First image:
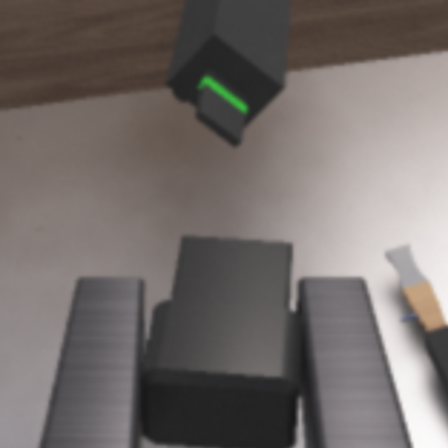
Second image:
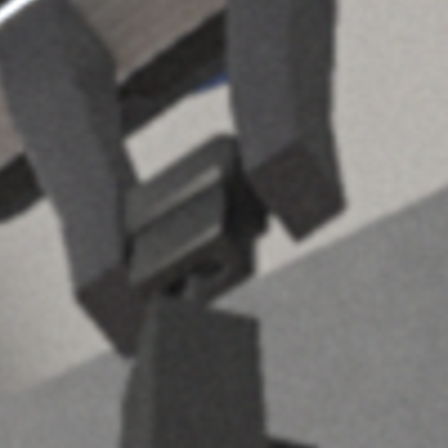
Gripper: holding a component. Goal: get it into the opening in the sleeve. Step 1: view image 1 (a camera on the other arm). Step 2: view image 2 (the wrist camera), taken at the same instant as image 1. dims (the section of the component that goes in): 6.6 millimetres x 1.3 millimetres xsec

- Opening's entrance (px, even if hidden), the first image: (236, 261)
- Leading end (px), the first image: (218, 130)
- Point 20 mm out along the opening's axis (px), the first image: (249, 160)
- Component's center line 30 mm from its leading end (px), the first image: (234, 23)
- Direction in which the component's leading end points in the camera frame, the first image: [-0.09, 0.44, -0.90]
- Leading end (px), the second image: (188, 303)
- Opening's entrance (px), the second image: (193, 280)
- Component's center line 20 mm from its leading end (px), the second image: (190, 409)
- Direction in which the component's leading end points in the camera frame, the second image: [-0.01, -0.51, 0.86]
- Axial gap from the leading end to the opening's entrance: 18.5 mm
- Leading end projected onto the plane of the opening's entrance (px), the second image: (193, 225)
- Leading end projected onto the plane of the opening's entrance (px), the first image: (203, 221)
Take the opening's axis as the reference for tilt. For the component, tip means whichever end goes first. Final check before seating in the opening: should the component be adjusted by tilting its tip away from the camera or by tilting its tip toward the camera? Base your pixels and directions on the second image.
It should be adjusted by tilting its tip 2° away from the camera.
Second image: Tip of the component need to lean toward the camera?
No
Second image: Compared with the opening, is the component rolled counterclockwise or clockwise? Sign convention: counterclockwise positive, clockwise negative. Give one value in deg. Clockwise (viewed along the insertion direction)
39
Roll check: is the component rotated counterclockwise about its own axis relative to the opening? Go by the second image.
Yes
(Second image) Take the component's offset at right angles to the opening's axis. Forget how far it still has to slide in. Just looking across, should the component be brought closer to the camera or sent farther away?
farther away
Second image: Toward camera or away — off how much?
6.4 mm toward the camera.
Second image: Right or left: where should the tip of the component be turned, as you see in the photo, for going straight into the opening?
right
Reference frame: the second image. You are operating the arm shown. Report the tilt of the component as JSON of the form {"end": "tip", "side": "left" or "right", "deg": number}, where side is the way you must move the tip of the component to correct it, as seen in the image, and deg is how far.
{"end": "tip", "side": "right", "deg": 2}
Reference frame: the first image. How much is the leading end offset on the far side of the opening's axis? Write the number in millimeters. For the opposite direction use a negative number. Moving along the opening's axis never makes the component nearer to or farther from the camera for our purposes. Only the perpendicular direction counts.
-4.8
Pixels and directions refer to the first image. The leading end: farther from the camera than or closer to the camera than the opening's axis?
Closer
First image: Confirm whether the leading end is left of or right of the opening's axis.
Left
